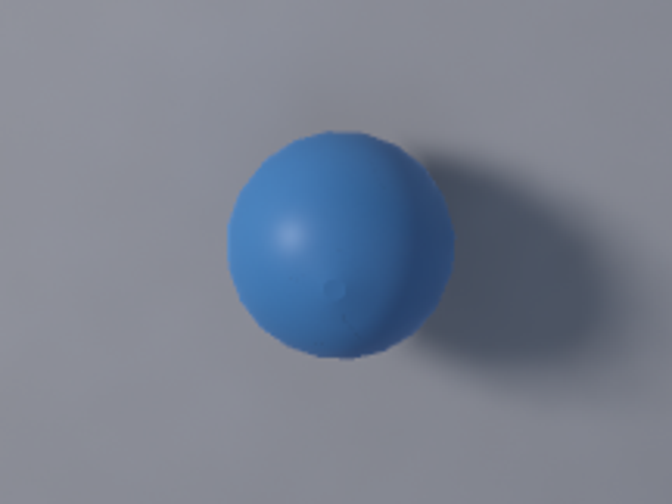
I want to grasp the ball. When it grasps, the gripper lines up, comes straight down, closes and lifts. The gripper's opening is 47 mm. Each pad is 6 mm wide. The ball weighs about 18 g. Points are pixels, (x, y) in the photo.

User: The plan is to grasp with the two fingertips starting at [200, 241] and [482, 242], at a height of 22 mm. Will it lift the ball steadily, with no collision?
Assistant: Yes
